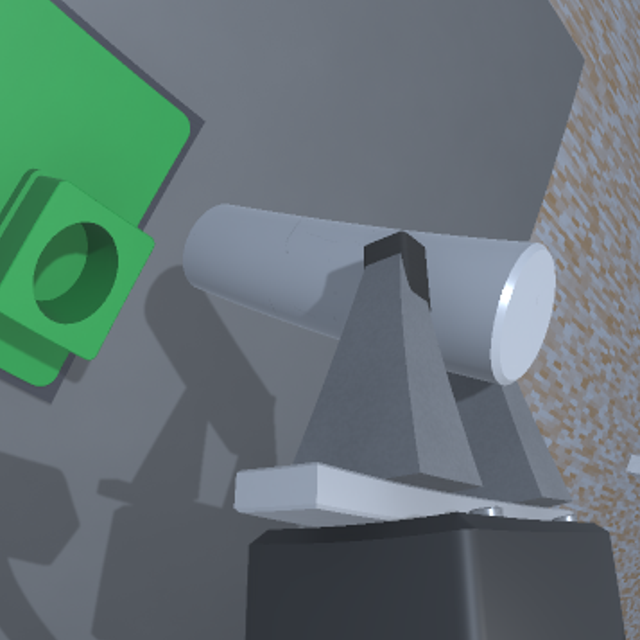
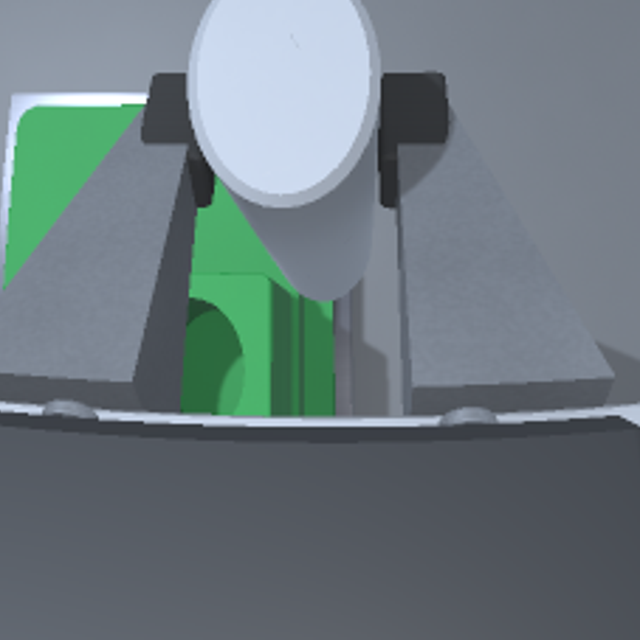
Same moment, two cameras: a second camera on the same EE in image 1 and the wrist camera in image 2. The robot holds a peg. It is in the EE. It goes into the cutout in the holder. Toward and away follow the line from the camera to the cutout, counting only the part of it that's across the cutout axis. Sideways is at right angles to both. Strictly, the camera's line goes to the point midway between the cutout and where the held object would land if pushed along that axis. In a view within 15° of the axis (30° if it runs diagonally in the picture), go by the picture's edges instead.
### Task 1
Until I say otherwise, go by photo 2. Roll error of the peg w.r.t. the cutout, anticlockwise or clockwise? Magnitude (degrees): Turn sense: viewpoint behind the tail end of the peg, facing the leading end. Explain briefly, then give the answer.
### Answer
Across its leading end, its midline runs from x=281, y=235 to x=366, y=235
Matched to the cutout, that would run from x=281, y=235 to x=366, y=235
So it's rolled about 0°
Answer: 0°
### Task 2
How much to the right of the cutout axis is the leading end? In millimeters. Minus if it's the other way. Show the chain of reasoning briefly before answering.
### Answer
Leading end at x=323, y=235, cutout at x=190, y=369
Gap along the axis ≈ 10.2 mm
Pushed straight in, it lands at x=328, y=243
Its miss has a component of 135.3 px to the right
Scale that way ≈ 4.41 px/mm
Offset = 135.3 / 4.41 = 30.7 mm
Answer: 30.7
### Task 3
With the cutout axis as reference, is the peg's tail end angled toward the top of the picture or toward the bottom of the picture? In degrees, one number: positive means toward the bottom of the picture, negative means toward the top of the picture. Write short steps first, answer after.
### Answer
Leading end at x=323, y=235
50 mm back along its center line: x=311, y=188
If it were straight, that would be at x=292, y=188
The difference has a component of 0.1 px toward the top of the picture
At about 5.88 px/mm, that's 0.1 / 5.88 = 0.0 mm
Its tail end leans asin(0.0 / 50) = 0° that way
Answer: 0
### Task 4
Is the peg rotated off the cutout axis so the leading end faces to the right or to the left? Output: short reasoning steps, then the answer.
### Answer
Leading end at x=323, y=235
50 mm back along its center line: x=311, y=188
If it were straight, that would be at x=292, y=188
The difference has a component of 18.4 px to the right
At about 6.02 px/mm, that's 18.4 / 6.02 = 3.1 mm
Its tail end leans asin(3.1 / 50) = 4° that way, so its leading end points to the left
Answer: left
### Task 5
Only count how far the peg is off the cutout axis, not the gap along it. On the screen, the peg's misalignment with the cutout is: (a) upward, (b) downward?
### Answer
(a) upward
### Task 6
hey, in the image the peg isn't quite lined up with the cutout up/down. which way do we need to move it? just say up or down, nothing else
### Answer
down
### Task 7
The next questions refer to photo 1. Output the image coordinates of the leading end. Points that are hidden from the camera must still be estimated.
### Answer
x=213, y=246
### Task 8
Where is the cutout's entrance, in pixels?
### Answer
x=76, y=273
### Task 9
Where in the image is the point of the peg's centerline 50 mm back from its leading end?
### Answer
x=319, y=274
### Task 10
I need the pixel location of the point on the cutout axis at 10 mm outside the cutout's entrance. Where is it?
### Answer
x=86, y=279
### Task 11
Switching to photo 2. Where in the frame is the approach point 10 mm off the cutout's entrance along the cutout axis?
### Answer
x=179, y=368
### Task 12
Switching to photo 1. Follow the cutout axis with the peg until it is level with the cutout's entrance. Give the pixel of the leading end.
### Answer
x=198, y=242
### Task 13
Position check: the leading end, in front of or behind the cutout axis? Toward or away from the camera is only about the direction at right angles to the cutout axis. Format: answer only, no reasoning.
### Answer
behind
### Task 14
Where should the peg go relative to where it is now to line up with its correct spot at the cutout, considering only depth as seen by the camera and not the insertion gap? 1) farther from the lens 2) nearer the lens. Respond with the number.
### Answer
2
